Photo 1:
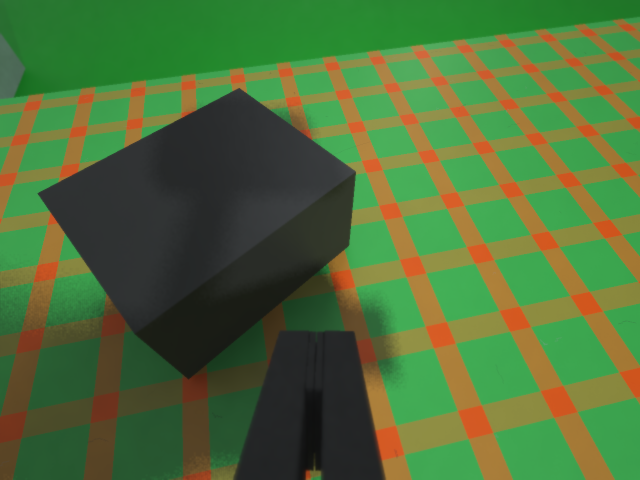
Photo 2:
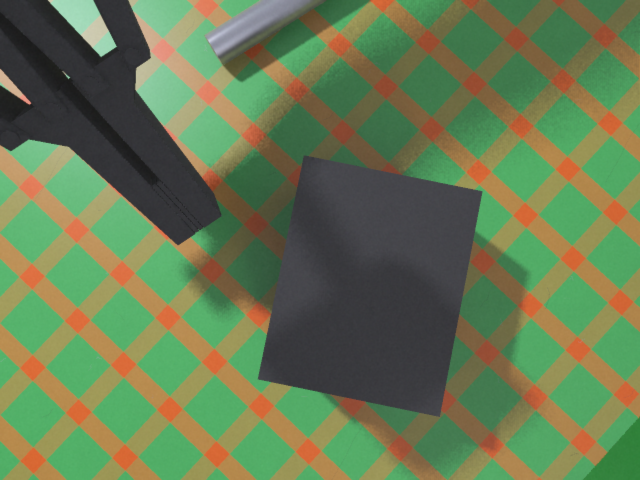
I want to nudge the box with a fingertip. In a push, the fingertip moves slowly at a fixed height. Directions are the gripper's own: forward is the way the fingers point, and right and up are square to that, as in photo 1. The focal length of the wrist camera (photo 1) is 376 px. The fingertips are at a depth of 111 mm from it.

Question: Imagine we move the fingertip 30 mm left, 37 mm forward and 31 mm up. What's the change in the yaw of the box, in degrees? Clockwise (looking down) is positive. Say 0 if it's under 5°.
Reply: 0

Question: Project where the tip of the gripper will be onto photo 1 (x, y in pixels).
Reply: (237, 231)
